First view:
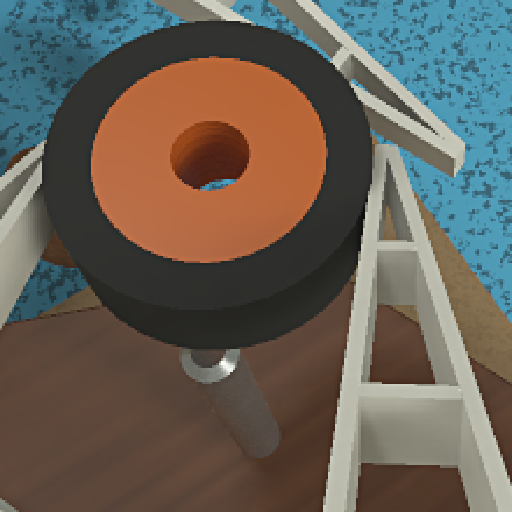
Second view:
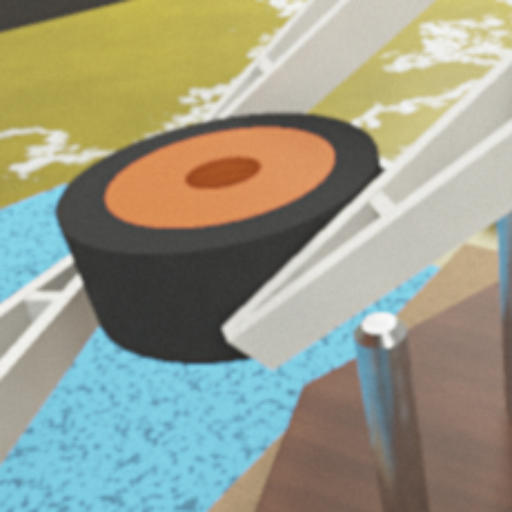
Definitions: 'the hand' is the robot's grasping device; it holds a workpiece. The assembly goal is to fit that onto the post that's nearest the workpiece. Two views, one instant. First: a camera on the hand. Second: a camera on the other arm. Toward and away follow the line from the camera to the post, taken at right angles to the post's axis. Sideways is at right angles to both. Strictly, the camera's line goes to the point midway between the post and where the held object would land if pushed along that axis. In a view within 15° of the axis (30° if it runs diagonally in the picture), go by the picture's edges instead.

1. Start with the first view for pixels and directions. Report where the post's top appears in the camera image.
[208, 350]

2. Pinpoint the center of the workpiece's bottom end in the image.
[224, 211]

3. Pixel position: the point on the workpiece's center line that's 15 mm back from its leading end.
[211, 159]

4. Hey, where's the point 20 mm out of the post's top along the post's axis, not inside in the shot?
[181, 305]

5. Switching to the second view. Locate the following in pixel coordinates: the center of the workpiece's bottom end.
[253, 277]

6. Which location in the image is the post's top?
[378, 323]

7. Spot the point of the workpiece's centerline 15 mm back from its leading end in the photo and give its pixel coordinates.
[225, 180]

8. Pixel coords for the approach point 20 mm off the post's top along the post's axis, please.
[362, 209]

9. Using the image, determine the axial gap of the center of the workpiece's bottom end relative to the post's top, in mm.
13 mm

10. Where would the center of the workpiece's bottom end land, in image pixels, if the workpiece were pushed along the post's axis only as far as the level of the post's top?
[270, 349]

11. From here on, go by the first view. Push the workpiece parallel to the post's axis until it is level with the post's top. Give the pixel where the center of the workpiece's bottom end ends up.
[237, 245]

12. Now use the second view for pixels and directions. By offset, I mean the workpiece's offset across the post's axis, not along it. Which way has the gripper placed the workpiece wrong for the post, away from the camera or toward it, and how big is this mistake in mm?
Toward the camera, 1 mm.

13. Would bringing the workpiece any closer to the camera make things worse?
Yes

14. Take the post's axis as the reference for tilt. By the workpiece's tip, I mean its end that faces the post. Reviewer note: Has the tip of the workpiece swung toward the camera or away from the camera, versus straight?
The tip has swung 2° toward the camera.

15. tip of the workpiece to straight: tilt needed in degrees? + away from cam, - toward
+2°

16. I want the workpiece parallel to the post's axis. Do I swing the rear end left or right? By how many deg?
right, 2°
